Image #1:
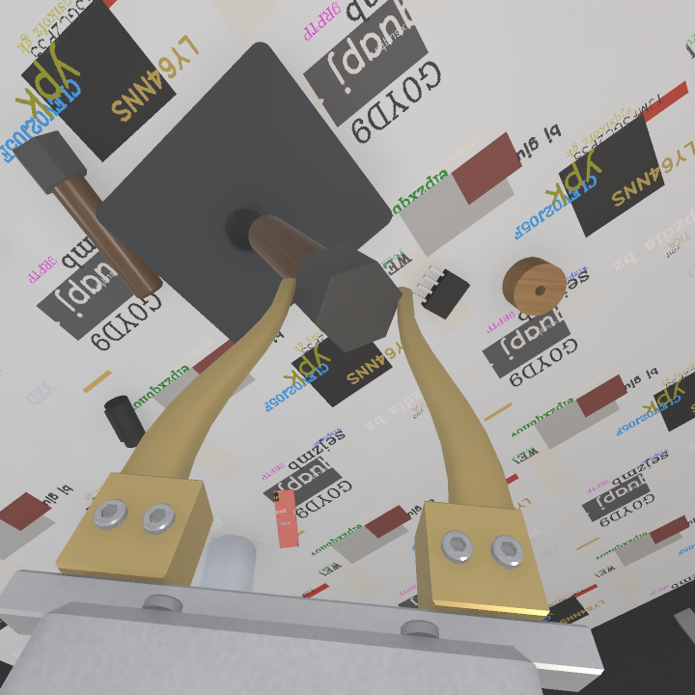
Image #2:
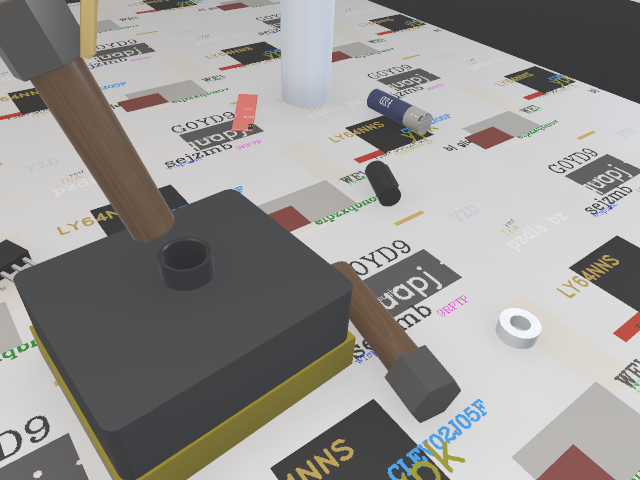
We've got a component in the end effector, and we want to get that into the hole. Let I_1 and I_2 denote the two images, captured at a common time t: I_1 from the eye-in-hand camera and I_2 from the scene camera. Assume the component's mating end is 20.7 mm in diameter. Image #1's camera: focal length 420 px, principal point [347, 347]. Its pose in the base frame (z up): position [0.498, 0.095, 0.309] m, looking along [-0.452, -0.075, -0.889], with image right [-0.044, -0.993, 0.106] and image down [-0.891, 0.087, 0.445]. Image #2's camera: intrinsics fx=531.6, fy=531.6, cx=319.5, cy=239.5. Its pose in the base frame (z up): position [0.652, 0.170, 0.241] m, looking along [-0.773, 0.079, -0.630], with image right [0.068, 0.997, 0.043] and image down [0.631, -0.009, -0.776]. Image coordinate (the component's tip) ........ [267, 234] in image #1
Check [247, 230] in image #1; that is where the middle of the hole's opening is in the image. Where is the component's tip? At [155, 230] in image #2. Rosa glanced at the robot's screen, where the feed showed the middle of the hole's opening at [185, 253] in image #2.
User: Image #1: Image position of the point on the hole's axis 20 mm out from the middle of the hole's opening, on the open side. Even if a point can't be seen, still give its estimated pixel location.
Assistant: [243, 238]
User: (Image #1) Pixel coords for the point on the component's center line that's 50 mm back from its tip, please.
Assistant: [300, 261]
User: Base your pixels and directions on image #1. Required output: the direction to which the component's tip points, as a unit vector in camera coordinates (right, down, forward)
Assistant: [-0.43, -0.44, 0.79]
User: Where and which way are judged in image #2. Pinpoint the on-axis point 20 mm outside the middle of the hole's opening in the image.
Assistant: [179, 220]
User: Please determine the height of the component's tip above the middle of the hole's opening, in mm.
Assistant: 14.0 mm
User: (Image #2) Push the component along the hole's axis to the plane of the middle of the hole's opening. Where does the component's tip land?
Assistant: [160, 253]
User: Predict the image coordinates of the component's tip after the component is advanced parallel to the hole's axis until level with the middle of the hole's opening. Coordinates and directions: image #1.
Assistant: [269, 229]
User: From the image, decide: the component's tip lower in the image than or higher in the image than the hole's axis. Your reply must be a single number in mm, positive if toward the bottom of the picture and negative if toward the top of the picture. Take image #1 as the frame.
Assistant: -0.5
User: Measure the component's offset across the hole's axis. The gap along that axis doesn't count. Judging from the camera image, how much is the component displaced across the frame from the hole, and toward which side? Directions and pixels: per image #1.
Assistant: 11.7 mm toward the right
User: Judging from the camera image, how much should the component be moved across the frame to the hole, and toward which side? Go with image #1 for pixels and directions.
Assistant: 11.7 mm toward the left
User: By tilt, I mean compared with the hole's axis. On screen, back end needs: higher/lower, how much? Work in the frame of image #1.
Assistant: Higher, 2°
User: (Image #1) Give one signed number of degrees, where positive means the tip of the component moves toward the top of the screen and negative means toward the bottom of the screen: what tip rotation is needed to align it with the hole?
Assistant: -2
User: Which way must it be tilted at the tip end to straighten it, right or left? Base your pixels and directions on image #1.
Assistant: right
